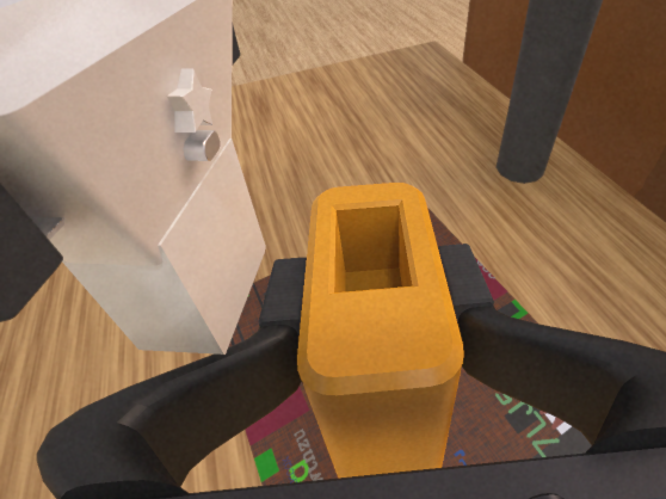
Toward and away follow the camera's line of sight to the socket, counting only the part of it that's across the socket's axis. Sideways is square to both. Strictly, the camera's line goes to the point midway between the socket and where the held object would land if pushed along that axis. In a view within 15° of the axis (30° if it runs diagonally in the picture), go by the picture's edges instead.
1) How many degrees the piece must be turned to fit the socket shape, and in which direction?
8° counterclockwise
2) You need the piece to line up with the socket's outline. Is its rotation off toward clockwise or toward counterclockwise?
It's off toward clockwise.
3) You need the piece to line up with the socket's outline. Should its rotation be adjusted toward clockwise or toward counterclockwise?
It should be adjusted toward counterclockwise.
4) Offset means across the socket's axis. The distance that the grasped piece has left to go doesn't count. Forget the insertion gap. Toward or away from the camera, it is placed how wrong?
Too much toward the camera
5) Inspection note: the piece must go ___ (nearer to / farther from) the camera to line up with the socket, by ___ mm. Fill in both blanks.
Farther from, 3 mm
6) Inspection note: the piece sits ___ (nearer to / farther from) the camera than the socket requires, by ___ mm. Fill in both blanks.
Nearer to, 3 mm
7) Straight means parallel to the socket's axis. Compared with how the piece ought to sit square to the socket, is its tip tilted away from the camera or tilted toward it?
Away from the camera
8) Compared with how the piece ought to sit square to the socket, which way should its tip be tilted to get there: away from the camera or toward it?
Toward it
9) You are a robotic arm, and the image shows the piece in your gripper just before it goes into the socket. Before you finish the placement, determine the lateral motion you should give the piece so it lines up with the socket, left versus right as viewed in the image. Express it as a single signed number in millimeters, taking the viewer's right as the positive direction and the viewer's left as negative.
+32 mm
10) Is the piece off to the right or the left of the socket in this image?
The left
